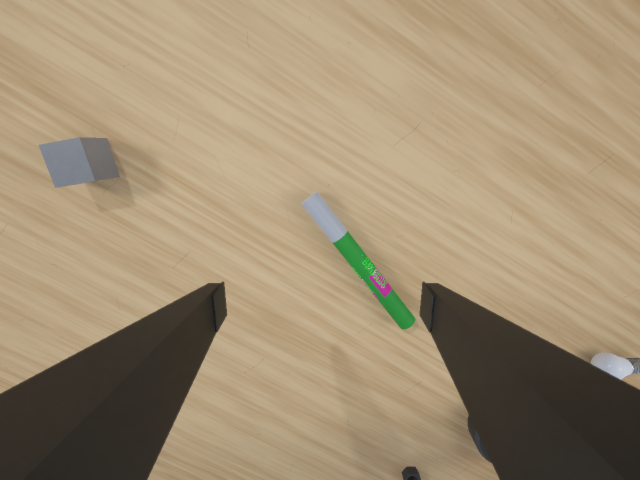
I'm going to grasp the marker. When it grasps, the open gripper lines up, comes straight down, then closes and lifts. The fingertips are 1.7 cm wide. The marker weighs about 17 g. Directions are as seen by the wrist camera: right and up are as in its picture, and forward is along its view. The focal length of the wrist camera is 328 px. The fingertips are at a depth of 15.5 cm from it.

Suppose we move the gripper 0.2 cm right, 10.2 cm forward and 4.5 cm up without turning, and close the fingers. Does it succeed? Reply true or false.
false

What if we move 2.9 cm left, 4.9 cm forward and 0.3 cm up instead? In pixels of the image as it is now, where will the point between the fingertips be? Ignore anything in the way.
[276, 280]

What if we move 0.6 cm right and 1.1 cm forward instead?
[335, 294]

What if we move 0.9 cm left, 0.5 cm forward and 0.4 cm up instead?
[305, 288]

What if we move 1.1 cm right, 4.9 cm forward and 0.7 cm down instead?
[339, 295]
